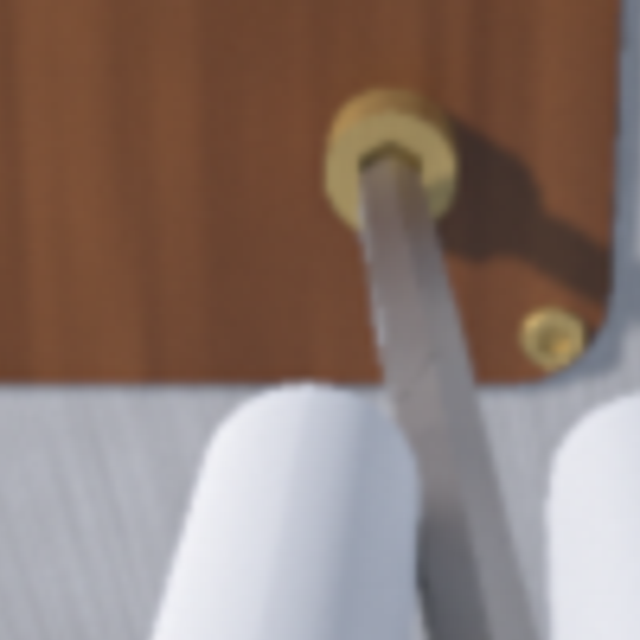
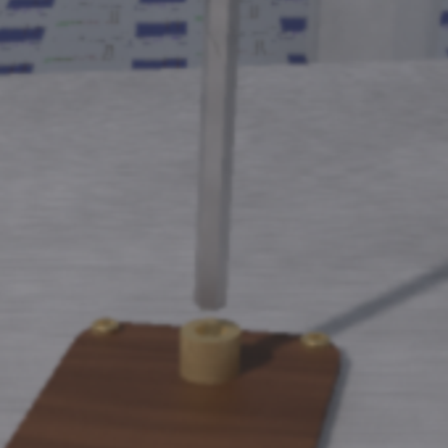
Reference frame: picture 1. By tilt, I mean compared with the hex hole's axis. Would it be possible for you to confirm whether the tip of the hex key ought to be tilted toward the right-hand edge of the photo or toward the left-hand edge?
It ought to be tilted toward the right-hand edge.
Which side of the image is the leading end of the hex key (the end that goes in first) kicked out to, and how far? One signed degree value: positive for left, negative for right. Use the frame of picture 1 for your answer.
4°
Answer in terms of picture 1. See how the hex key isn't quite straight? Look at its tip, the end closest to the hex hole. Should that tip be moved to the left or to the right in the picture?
Right
